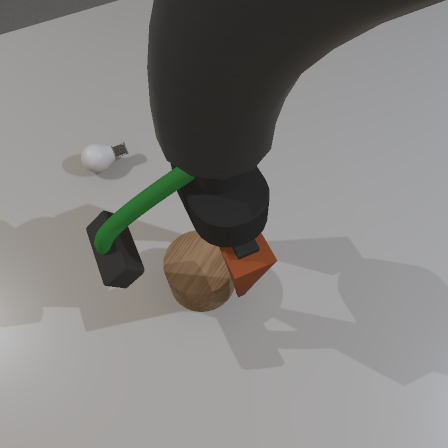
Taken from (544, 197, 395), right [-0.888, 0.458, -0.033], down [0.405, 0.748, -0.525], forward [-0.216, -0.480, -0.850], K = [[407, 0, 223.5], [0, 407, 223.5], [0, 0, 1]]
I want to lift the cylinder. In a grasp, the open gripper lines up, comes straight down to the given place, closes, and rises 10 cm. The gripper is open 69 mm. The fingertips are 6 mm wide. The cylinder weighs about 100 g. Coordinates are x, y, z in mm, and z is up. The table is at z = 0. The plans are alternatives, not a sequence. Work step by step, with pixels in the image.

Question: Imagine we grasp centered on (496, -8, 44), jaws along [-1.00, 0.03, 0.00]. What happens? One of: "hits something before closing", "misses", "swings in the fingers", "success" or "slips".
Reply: Open fingertips: (151, 249) and (215, 222)
Their height above the table: 44 mm
Way in: clear.
The fingers overlap it by 2 mm from their tips.
They meet a corner or a slope.
That's too steep for friction to hold.
Answer: slips

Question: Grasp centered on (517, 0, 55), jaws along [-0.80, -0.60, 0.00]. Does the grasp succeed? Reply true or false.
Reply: Open fingertips: (147, 276) and (183, 218)
Their height above the table: 55 mm
Way in: clear.
Between the pads: nothing. They close 9 mm short of it.
Answer: false
